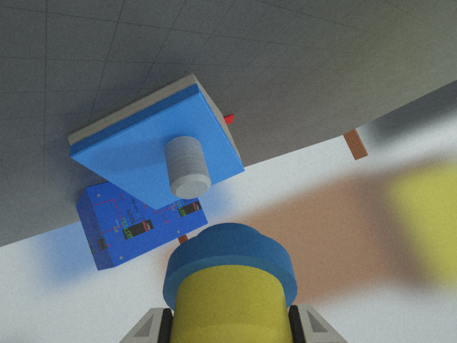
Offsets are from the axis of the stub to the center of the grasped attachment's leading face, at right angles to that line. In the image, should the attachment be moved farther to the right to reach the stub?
No
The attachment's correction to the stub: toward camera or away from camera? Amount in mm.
Toward camera, 4.1 mm.
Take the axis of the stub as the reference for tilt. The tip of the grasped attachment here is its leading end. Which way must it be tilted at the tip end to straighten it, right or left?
left
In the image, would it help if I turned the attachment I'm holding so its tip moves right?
No
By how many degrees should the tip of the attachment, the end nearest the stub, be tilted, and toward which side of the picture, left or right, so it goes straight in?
13° to the left
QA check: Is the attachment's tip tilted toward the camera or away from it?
The tip is tilted 19° away from the camera.
